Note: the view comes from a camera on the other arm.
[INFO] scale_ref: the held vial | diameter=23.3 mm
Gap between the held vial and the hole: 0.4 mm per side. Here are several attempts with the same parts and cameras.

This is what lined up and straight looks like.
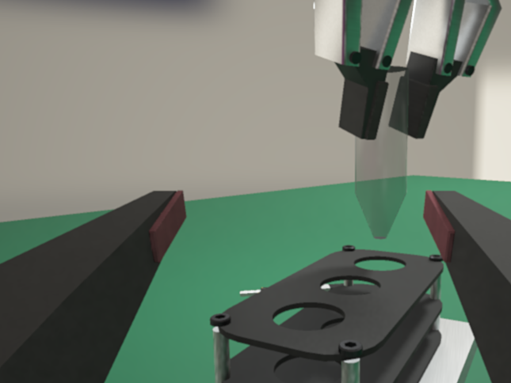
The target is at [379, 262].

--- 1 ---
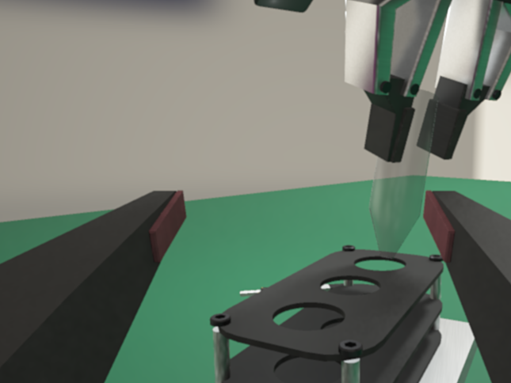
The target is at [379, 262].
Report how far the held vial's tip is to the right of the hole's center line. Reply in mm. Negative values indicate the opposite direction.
+3.1
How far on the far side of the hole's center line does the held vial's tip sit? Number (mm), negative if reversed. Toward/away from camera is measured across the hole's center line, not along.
-3.6

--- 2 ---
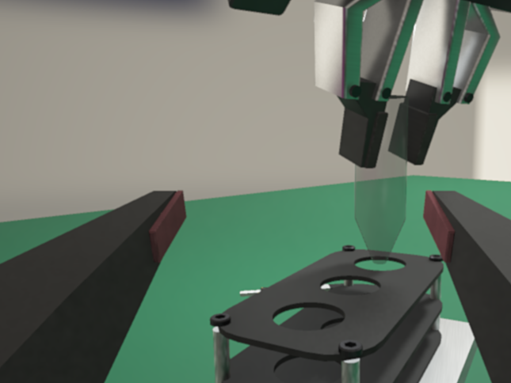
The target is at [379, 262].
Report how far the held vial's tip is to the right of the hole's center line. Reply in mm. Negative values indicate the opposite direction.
-0.1
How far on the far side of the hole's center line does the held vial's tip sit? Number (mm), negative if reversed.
0.0

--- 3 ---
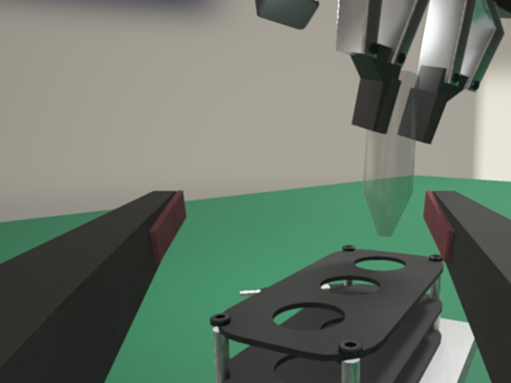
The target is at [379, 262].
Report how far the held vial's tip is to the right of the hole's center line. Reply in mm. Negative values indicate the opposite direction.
+2.1
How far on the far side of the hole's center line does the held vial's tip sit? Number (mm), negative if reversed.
+3.1

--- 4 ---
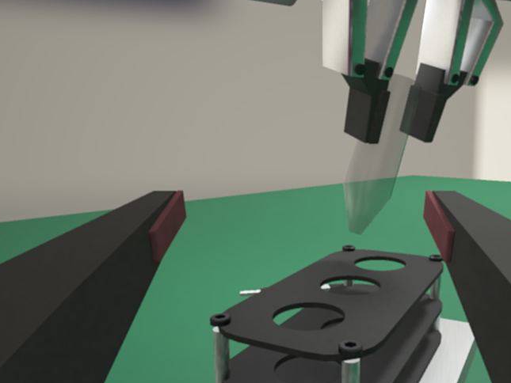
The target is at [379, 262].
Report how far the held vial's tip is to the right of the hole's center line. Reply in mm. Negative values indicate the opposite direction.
-11.7
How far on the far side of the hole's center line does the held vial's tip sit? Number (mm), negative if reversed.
+4.2

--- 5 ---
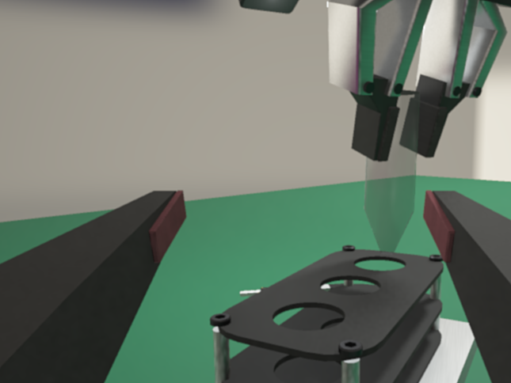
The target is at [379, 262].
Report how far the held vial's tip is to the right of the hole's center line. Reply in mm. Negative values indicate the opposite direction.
+3.3
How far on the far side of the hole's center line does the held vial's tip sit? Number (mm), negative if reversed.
+7.1

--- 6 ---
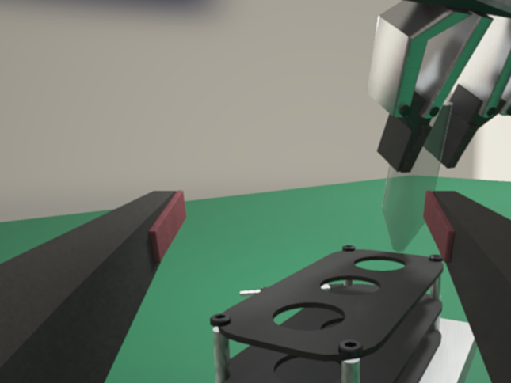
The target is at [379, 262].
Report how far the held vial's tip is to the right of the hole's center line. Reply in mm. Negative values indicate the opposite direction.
+8.8
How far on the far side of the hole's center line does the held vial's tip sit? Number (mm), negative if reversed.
+21.6

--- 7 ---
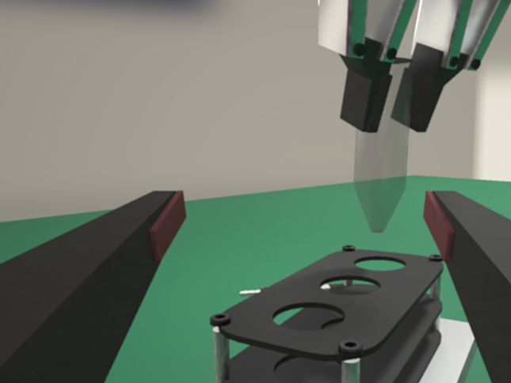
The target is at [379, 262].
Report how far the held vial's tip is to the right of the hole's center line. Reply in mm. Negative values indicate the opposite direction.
-1.3
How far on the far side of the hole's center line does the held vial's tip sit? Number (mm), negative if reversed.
-1.8
